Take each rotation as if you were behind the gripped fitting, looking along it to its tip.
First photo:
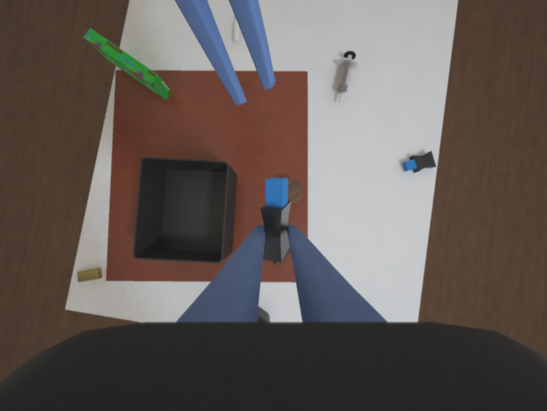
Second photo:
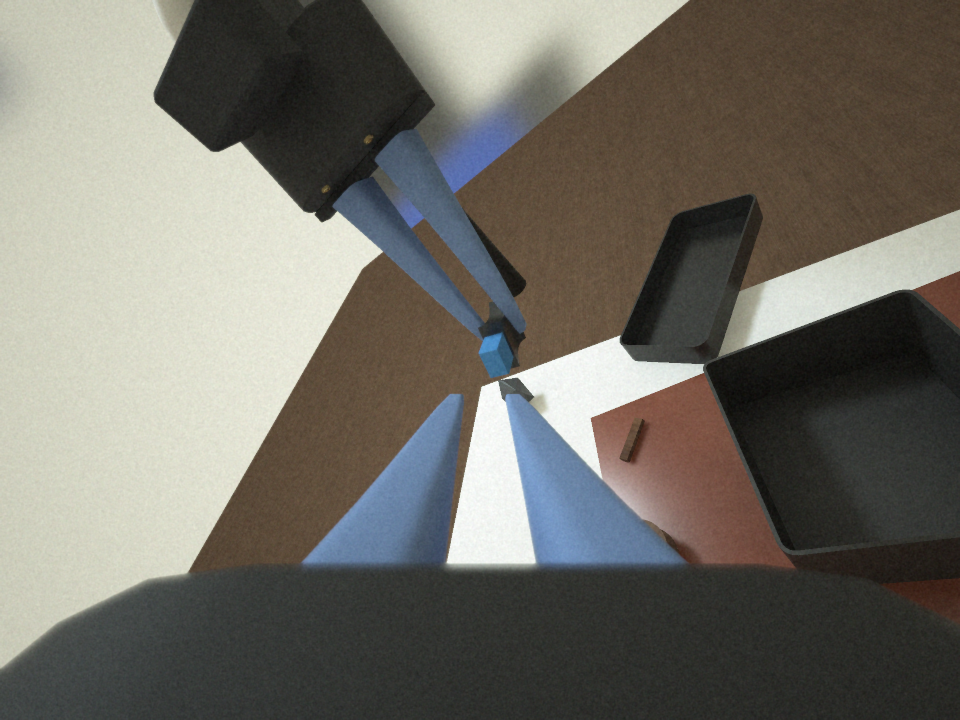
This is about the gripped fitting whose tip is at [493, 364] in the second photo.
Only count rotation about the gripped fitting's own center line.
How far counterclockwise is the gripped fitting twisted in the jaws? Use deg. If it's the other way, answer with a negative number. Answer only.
15
